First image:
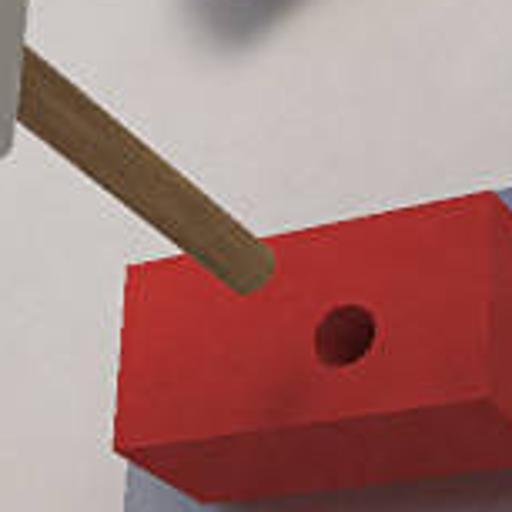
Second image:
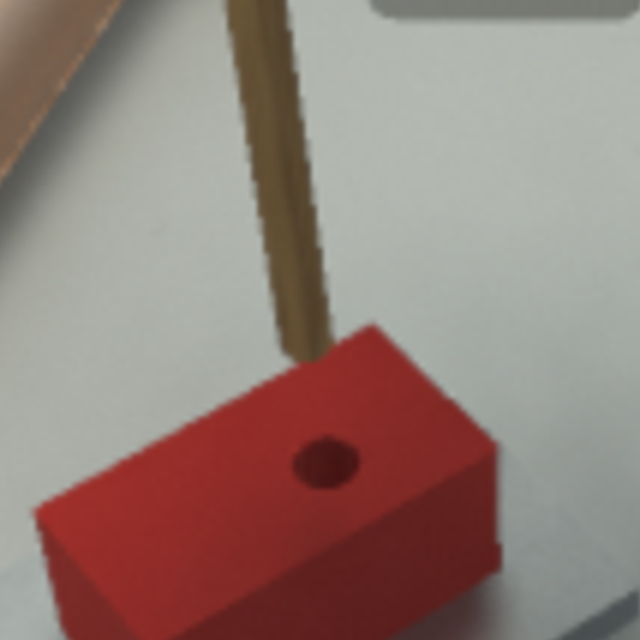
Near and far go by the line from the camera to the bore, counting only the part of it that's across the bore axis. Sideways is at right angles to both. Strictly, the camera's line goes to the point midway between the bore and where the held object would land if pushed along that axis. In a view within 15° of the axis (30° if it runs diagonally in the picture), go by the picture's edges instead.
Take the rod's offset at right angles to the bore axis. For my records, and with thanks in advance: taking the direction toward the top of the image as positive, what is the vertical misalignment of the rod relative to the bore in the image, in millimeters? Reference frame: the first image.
-0.6 mm
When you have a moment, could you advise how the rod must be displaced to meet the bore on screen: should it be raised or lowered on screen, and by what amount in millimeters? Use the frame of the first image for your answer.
Raised, 0.6 mm
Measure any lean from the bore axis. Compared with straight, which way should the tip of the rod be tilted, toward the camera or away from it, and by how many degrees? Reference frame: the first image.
Away from the camera, 2°
